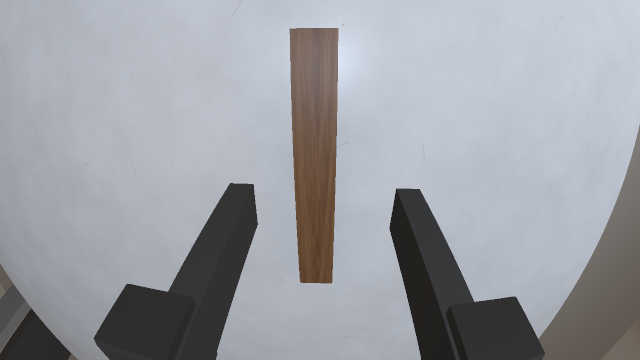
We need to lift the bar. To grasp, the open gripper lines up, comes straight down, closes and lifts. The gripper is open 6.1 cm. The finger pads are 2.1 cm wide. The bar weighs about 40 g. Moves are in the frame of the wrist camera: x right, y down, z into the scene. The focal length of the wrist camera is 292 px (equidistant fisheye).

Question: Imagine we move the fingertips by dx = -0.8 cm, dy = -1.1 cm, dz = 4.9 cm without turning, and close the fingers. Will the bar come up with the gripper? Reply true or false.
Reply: true

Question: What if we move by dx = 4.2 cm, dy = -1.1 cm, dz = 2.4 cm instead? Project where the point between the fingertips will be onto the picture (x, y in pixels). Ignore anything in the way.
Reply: (402, 181)

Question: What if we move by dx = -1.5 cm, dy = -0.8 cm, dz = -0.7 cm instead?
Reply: (288, 189)

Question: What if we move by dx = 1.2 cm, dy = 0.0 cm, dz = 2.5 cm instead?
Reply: (346, 202)

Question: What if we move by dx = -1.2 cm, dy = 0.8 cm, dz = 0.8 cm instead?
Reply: (299, 222)

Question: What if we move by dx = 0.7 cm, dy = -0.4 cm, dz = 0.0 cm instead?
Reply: (340, 198)

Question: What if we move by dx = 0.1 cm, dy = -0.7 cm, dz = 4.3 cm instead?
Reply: (324, 188)

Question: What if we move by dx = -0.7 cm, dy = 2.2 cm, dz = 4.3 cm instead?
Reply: (311, 236)

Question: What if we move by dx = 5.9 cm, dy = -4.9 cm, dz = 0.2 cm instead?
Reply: (445, 102)
